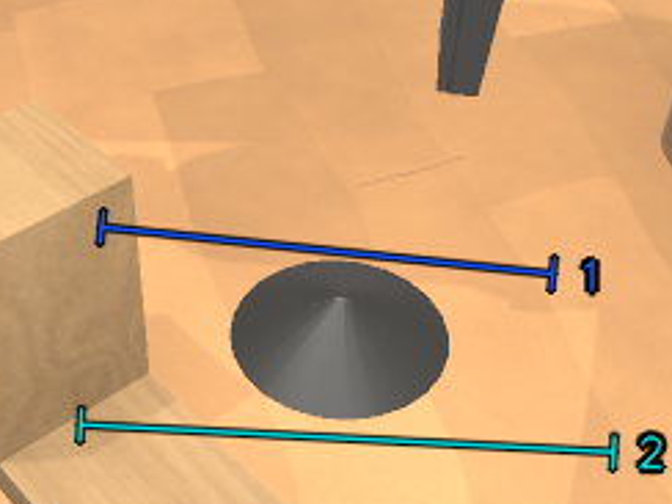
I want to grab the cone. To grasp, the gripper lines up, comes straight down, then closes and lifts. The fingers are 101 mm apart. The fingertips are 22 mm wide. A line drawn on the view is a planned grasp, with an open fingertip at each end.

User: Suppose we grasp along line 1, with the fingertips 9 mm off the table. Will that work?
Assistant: No
